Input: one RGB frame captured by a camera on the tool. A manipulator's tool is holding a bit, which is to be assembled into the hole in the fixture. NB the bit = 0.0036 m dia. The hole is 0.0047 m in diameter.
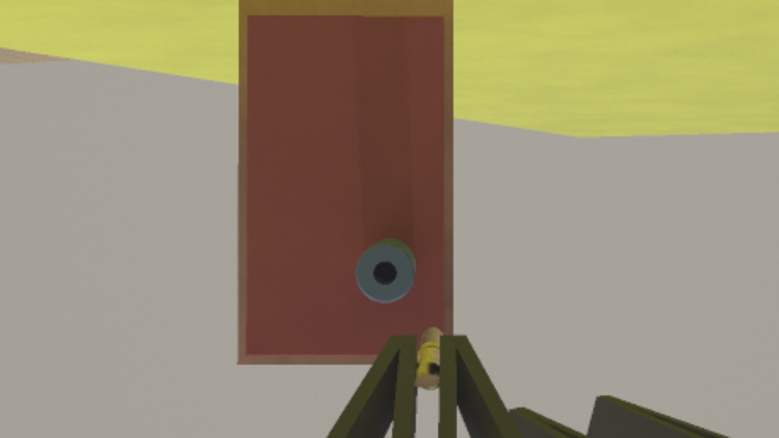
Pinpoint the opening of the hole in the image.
(385, 273)

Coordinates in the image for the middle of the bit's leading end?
(432, 337)

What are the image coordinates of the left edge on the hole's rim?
(373, 273)

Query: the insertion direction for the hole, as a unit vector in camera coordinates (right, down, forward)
[-0.03, 0.03, 1.00]

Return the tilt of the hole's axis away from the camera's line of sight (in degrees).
3

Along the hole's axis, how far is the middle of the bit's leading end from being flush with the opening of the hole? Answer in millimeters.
Can't tell exactly when looking along the axis: roughly 39 to 66 mm. A look from the side would settle it.

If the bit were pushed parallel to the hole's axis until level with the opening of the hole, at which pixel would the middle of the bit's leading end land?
(429, 315)

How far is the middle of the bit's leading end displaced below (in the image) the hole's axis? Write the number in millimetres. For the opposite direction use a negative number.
9

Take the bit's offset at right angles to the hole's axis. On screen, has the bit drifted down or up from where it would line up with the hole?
Down

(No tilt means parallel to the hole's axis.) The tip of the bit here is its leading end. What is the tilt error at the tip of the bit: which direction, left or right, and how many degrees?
Right, 2°

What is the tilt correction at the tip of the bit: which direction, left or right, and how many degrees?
Left, 2°
